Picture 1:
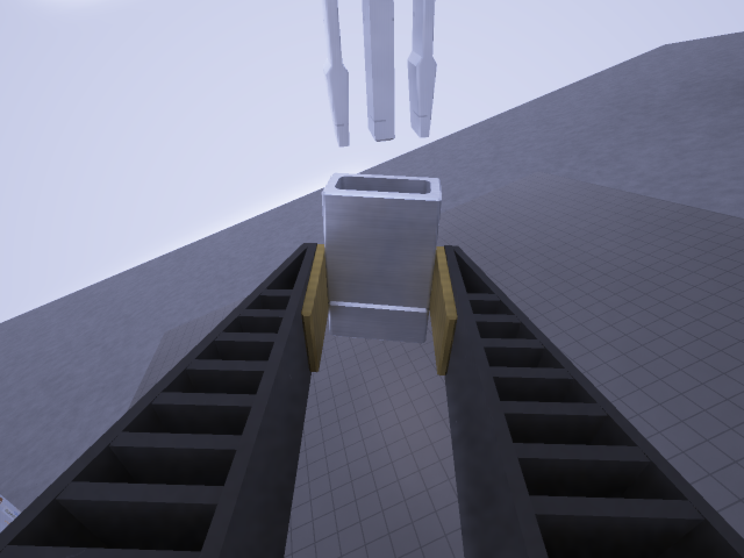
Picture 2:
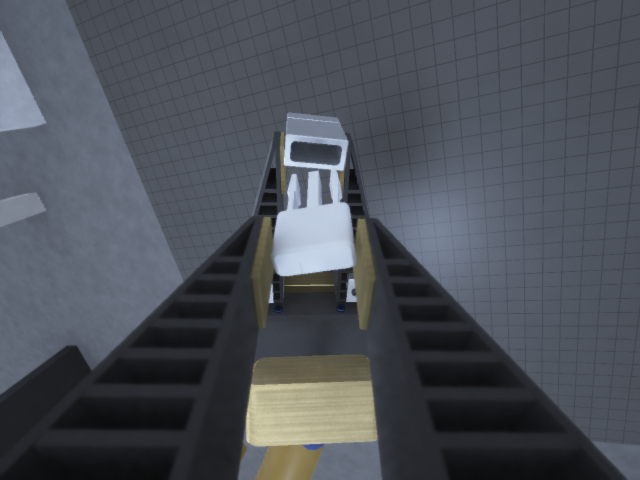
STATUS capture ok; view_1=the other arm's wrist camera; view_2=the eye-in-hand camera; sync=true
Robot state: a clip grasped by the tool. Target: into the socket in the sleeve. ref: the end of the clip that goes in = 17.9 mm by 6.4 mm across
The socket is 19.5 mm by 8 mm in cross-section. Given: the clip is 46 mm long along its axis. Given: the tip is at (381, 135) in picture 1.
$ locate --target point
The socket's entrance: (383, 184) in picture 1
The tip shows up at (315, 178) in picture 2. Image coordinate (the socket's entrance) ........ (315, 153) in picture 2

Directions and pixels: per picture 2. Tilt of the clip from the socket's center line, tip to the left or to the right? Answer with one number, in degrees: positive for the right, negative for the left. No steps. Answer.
+4
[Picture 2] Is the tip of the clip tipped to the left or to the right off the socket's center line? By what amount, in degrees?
Right, 4°
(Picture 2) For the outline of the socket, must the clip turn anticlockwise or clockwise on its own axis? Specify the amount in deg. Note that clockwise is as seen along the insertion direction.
Clockwise, 17°
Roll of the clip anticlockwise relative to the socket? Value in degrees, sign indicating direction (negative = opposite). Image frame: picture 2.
+17
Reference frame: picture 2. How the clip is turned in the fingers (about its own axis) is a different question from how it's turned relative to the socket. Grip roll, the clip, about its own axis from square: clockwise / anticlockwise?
Anticlockwise
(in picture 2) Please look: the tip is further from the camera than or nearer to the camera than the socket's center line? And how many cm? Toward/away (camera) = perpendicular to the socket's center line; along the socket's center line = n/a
Further, 0.54 cm
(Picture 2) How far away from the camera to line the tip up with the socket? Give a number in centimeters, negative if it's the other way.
-0.54
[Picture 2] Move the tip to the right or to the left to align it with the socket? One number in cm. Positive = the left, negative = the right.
-0.16
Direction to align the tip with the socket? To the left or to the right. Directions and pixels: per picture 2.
Right
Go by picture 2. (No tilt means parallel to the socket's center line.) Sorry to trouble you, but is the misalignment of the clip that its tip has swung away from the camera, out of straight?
No
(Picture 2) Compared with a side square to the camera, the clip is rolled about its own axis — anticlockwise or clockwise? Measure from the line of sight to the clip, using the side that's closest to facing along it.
Anticlockwise
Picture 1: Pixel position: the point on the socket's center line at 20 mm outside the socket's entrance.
(386, 77)
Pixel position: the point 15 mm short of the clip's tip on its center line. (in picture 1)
(378, 40)
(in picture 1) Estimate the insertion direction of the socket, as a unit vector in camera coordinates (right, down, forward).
[-0.01, 0.84, 0.55]
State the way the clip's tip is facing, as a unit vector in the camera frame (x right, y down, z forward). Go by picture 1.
[0.04, 0.78, 0.63]
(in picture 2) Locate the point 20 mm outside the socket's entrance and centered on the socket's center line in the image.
(319, 172)
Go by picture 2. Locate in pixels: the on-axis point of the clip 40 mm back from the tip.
(314, 248)
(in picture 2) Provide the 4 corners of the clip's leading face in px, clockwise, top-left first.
(291, 174), (335, 167), (338, 182), (295, 189)
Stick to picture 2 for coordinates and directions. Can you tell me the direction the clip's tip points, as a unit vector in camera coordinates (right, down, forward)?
[0.00, -0.61, 0.79]
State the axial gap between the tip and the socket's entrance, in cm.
1.12 cm
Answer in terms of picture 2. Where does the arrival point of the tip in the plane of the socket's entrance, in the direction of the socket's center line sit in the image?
(313, 167)
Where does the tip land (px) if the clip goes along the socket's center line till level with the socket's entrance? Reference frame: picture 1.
(379, 194)
